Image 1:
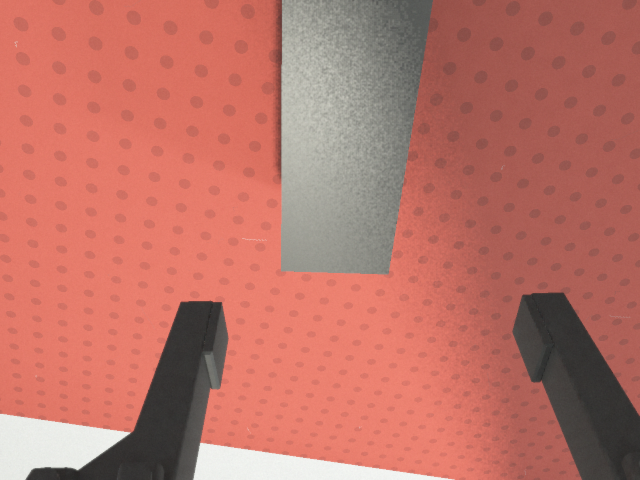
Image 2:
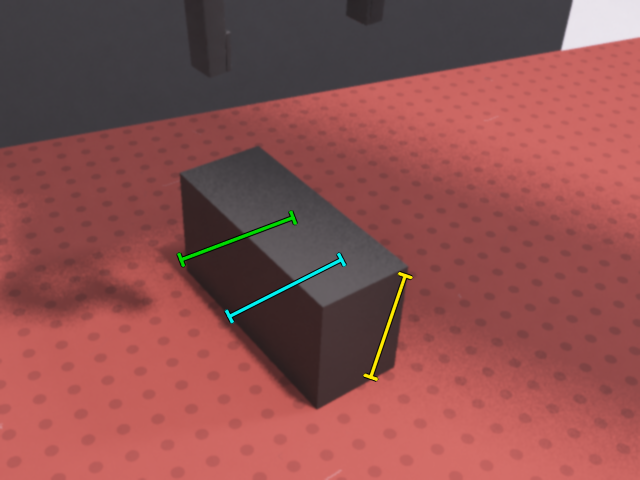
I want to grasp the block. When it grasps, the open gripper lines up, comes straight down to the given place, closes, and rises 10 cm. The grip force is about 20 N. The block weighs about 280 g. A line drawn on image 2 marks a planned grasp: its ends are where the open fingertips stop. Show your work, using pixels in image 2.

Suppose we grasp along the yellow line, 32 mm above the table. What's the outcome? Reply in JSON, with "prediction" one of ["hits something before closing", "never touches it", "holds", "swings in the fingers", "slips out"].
Open fingertips: (370, 377) and (405, 275)
Way in: clear.
The fingers overlap it by 29 mm from their tips.
They meet a corner or a slope.
That's too steep for friction to hold.
Answer: {"prediction": "slips out"}
